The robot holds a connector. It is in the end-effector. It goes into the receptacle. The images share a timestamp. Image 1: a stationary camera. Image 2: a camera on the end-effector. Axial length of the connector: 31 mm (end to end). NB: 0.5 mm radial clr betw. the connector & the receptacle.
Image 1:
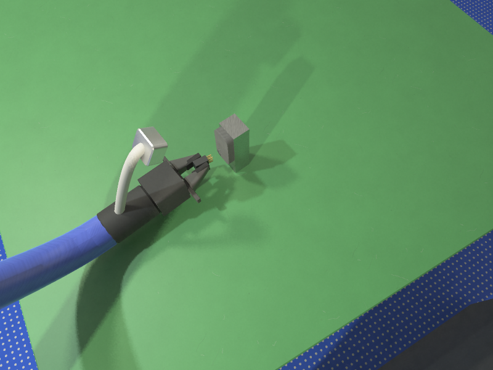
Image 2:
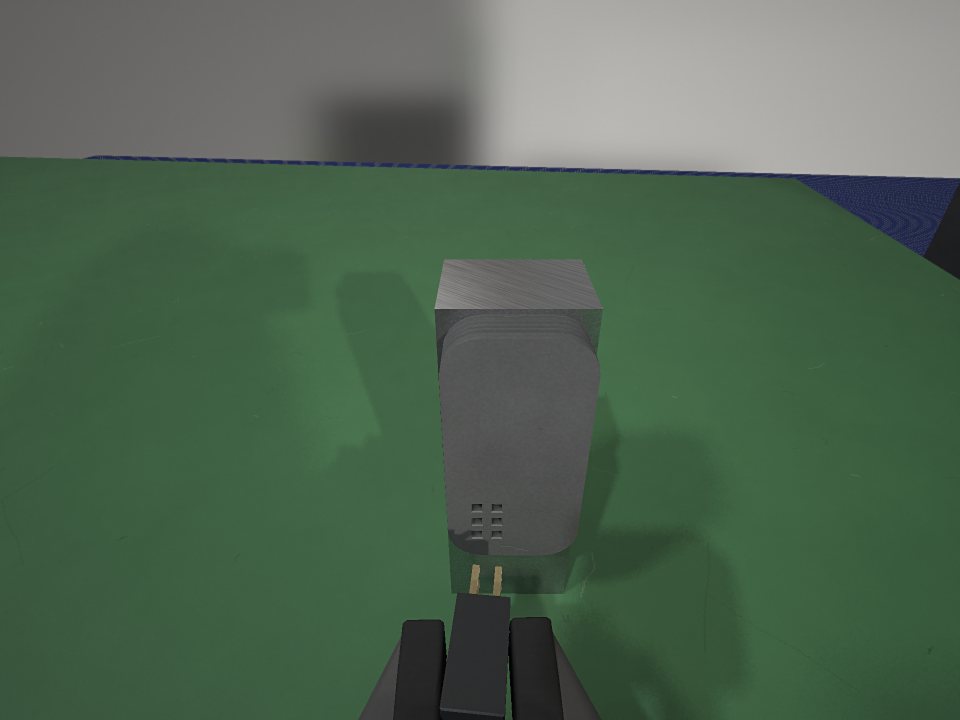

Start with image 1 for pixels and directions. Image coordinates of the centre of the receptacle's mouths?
(220, 152)
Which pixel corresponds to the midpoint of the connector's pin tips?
(211, 157)
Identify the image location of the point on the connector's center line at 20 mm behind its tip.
(201, 163)
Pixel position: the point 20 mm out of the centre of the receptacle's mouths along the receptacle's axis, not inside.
(210, 158)
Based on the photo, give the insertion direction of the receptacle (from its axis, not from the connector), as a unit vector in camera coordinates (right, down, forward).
[0.79, -0.55, 0.26]
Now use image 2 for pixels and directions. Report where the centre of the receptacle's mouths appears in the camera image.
(487, 522)
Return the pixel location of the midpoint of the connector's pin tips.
(487, 582)
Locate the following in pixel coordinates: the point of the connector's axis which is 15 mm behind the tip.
(481, 646)
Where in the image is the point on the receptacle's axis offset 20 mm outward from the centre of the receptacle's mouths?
(487, 594)
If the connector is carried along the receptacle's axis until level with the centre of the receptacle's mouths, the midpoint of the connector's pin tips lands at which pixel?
(487, 524)
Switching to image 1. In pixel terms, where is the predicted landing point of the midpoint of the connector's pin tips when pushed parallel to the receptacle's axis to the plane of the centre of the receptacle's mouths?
(220, 152)
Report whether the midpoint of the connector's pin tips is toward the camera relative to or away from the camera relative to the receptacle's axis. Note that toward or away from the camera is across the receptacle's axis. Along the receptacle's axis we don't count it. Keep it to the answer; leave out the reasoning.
away
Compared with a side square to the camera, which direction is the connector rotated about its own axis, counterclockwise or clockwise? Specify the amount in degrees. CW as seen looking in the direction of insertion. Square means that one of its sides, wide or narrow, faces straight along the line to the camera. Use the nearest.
Can't tell exactly from this view: somewhere between 2.0 degrees clockwise and 62.0 degrees counterclockwise. I'd look again from closer, or from another side.
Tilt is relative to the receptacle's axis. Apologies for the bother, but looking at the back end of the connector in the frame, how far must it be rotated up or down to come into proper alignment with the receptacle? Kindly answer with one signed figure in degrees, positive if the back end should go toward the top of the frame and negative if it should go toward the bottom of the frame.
-5.8°
